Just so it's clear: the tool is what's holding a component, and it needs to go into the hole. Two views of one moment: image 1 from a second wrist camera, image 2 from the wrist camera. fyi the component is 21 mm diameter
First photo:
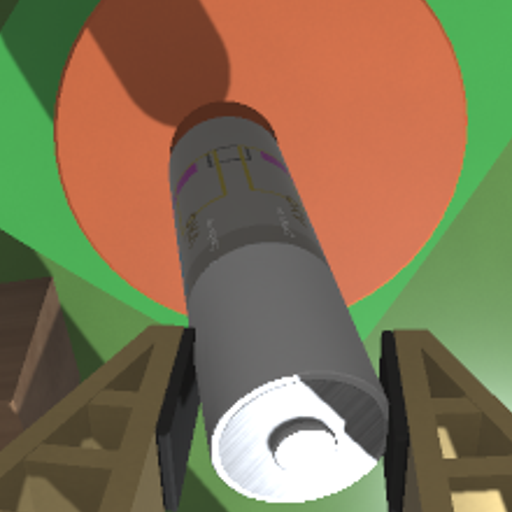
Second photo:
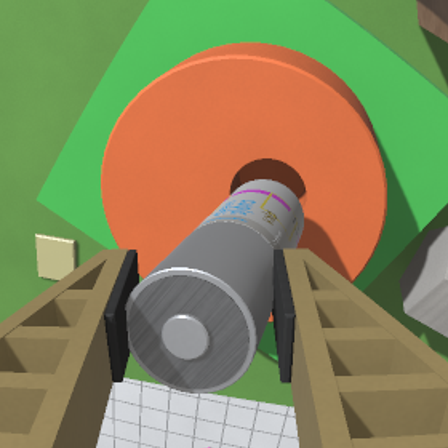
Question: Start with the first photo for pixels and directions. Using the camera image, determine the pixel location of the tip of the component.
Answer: (225, 169)
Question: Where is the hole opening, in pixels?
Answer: (224, 154)
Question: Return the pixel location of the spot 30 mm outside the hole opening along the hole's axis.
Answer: (234, 203)
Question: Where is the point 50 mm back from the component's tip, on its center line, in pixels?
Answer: (272, 337)
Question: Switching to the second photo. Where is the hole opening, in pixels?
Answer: (267, 194)
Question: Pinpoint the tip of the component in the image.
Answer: (264, 218)
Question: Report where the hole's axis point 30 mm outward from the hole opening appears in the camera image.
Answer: (254, 242)
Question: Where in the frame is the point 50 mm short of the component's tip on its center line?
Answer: (218, 287)
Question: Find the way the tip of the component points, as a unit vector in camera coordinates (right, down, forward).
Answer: [0.22, -0.33, 0.92]
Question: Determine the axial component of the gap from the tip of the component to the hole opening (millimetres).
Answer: 14 mm
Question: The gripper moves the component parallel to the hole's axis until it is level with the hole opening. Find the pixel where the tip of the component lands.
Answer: (269, 198)
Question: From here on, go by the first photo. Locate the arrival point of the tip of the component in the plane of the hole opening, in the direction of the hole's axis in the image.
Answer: (222, 149)
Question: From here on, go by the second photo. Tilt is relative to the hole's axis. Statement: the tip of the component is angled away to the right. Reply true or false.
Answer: true
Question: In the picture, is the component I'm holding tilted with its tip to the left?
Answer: No
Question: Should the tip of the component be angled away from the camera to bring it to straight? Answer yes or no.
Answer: no
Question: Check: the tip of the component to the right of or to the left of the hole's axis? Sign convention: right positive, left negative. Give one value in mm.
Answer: 1
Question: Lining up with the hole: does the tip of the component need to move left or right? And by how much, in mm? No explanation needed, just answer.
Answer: Left, 1 mm
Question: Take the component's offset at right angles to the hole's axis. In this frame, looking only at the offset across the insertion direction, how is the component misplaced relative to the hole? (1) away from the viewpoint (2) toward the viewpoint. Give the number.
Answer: 1
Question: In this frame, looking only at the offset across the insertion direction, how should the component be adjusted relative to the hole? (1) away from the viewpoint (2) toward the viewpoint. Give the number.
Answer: 2
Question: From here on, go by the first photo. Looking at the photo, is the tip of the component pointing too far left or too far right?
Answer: It's pointing too far left.
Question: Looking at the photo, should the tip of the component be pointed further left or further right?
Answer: It should be pointed further right.
